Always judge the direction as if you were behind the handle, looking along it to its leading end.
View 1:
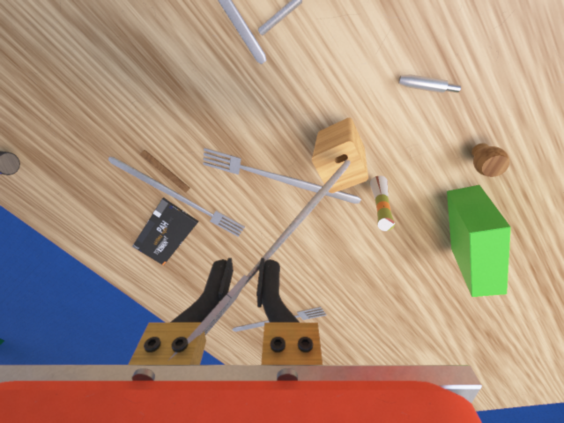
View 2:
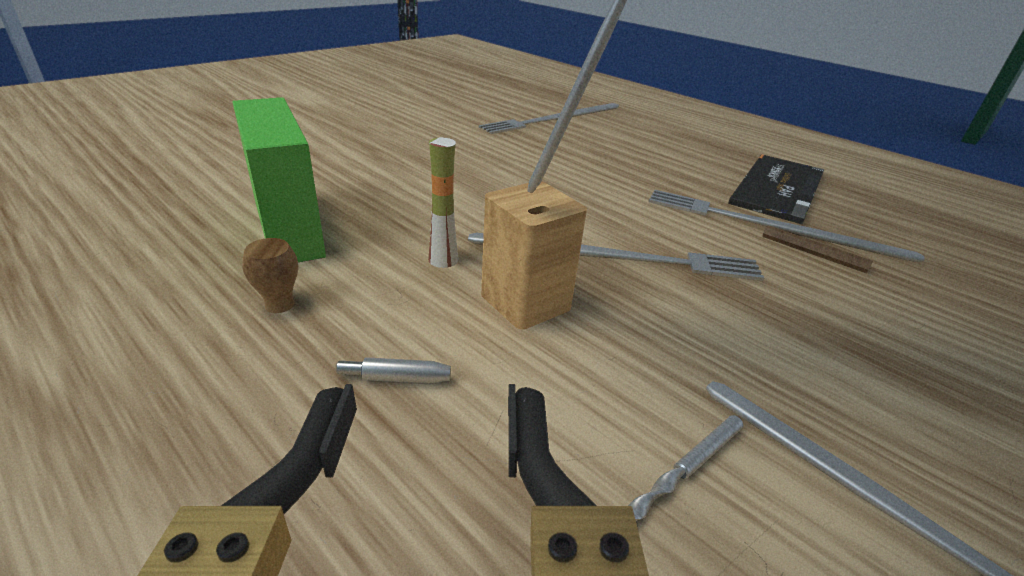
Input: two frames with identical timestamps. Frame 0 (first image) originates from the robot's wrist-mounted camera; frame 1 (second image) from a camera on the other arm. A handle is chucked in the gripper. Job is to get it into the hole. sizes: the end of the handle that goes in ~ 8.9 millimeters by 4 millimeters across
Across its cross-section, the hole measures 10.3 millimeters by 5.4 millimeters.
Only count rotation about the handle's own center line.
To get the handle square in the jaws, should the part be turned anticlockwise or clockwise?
Anticlockwise

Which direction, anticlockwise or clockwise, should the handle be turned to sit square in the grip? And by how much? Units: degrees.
Anticlockwise, 24 degrees
